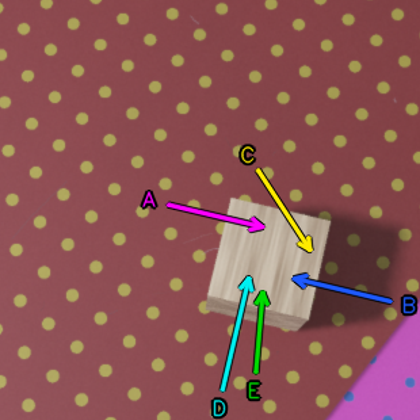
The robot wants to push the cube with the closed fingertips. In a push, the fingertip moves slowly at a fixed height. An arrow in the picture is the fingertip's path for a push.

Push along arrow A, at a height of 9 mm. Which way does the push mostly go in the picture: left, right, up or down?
right

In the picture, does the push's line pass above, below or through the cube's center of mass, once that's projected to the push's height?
Above it

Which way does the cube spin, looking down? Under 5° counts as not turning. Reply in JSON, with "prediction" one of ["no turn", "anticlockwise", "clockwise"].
{"prediction": "clockwise"}
